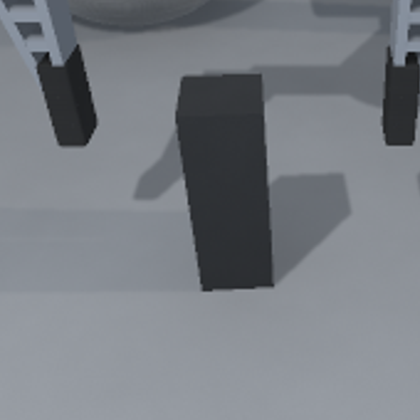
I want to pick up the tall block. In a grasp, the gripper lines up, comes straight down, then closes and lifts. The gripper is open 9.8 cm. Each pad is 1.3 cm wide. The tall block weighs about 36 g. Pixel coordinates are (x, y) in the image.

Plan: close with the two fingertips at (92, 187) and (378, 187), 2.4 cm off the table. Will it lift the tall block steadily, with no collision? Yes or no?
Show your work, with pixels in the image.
Way in: clear.
The fingers overlap it by 4.2 cm from their tips.
Width at the pads: 2.4 cm
Once gripped, the pads press on it head-on.
Weight: about 36 g
Center of mass: (230, 187), 1.1 cm horizontally from the middle of where it's gripped
The pads can hold that.
Answer: Yes
